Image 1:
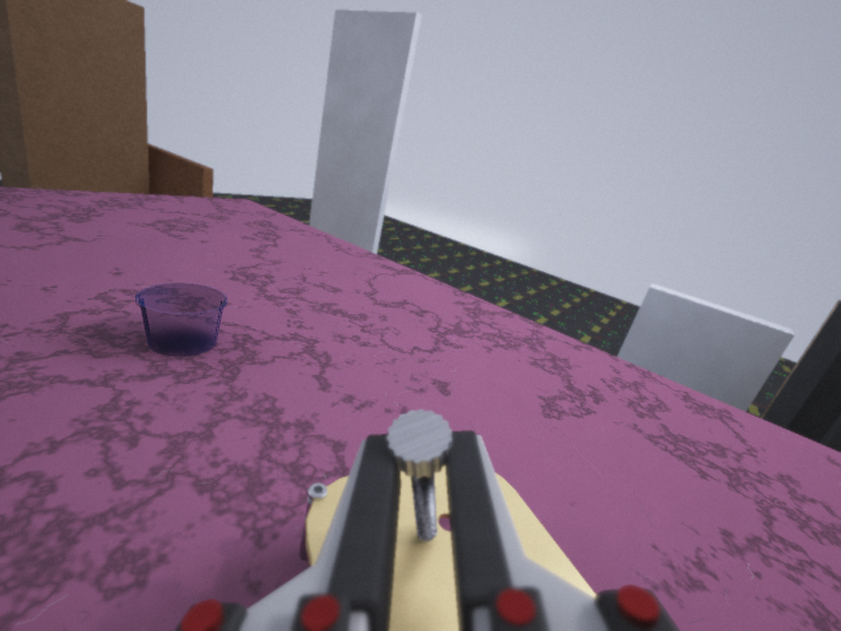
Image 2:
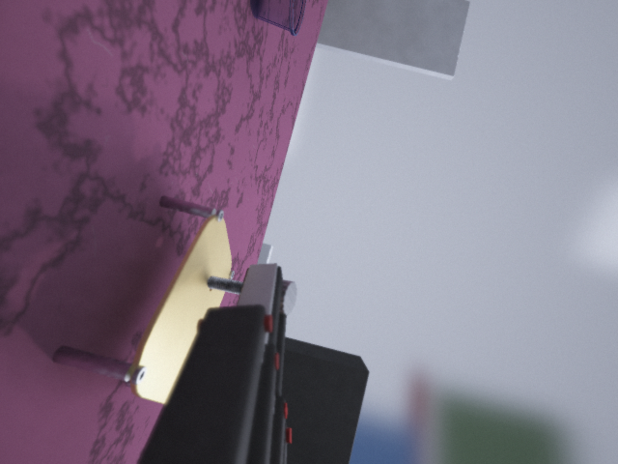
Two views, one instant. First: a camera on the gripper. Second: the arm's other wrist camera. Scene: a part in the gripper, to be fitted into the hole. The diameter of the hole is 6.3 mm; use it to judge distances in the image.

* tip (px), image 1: (426, 531)
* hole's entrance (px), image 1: (448, 522)
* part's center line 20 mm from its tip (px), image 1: (423, 489)
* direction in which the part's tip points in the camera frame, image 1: [0.05, 0.82, 0.57]
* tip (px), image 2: (210, 281)
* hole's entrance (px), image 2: (212, 285)
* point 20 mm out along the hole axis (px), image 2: (251, 295)
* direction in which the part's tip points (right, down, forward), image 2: [-0.94, -0.11, 0.33]
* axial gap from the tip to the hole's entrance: 1.1 mm
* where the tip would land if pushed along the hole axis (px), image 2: (208, 281)
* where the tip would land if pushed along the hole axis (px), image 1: (426, 533)
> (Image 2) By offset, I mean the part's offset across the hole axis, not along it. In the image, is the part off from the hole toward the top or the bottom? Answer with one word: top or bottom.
top
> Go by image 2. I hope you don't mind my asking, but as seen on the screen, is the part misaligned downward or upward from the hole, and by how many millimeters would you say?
Upward, 1.3 mm
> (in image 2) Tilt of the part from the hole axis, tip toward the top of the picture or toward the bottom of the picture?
down
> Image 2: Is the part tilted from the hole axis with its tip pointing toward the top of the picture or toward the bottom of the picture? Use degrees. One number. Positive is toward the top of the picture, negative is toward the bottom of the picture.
-2.2
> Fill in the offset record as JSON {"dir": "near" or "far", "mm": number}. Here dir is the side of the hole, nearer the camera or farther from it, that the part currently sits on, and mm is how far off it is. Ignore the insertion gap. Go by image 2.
{"dir": "near", "mm": 8.4}
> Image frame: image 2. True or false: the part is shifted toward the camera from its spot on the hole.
True
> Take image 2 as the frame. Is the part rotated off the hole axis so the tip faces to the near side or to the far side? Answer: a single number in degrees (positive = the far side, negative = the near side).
19.8
